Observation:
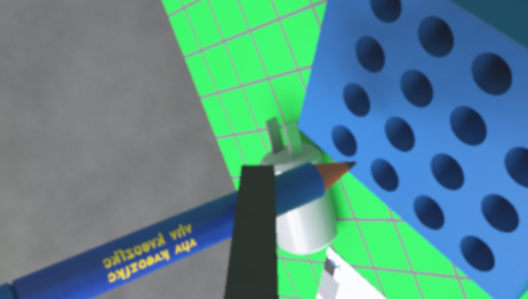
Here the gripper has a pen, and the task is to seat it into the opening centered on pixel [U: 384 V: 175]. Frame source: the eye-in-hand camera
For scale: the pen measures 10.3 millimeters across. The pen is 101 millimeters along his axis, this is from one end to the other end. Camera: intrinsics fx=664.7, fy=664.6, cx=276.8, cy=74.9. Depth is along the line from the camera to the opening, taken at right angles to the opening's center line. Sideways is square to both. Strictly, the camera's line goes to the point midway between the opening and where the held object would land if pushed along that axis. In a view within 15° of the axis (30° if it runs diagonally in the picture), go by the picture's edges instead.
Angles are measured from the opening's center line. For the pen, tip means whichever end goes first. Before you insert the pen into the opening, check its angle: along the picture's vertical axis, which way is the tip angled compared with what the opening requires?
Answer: Down
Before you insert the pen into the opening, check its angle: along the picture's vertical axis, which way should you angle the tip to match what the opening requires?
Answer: Up
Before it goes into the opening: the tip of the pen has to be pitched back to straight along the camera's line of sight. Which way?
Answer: Away from the lens
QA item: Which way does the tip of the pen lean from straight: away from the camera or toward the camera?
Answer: The tip leans 6° toward the camera.
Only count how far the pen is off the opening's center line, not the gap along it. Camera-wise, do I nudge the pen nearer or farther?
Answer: farther
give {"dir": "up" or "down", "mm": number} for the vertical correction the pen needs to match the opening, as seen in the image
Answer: {"dir": "down", "mm": 7.4}
